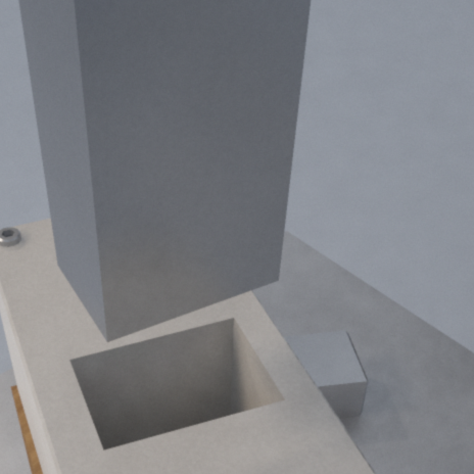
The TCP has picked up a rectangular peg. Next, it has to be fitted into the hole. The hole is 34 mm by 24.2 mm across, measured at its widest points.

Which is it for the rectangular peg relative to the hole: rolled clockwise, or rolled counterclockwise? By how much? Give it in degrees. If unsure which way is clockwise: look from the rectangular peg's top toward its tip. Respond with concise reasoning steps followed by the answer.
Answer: Across its tip, its midline runs from [88, 305] to [239, 252]
Matched to the hole, that would run from [84, 298] to [244, 259]
So it's rolled about 8° counterclockwise
Answer: Counterclockwise, 8°
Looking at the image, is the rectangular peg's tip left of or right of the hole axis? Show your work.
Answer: Tip at [166, 278], hole at [173, 379]
Gap along the axis ≈ 22.5 mm
Pushed straight in, it lands at [170, 373]
Its miss has a component of 3.3 px left
Scale that way ≈ 5.36 px/mm
Offset = 3.3 / 5.36 = 0.6 mm
Answer: Left
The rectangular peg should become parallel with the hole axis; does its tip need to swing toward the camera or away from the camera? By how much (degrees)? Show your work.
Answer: If it were straight, the rectangular peg would be seen about 52° from end-on
It's seen about 49° from end-on
Its top leans 52 - 49 = 3° toward the camera, so its tip points away from the camera
Answer: Toward, 3°
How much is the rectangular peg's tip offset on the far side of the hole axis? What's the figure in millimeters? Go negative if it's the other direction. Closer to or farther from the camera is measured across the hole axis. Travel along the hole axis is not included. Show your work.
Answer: Tip at [166, 278], hole at [173, 379]
Gap along the axis ≈ 22.5 mm
Pushed straight in, it lands at [170, 373]
Its miss has a component of 5.7 px away from the camera
Scale that way ≈ 3.78 px/mm
Offset = 5.7 / 3.78 = 1.5 mm
Answer: 1.5
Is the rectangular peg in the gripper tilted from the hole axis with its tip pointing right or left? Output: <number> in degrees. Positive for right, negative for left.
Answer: -1
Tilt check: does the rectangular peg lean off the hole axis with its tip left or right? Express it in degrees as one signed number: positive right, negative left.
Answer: -1
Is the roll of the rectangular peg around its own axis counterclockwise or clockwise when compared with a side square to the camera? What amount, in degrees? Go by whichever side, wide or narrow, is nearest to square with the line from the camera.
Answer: Counterclockwise, 26°
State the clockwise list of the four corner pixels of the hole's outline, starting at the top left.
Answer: [69, 359], [233, 317], [285, 399], [103, 450]
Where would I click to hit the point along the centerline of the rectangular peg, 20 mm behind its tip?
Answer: [164, 176]
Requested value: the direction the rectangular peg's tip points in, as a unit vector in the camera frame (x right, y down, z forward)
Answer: [0.04, 0.67, 0.74]
